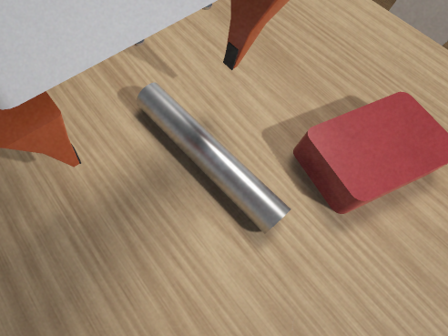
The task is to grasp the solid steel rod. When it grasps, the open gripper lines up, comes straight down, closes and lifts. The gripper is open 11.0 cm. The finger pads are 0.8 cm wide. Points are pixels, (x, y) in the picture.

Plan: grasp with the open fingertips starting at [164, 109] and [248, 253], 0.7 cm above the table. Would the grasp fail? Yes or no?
Yes
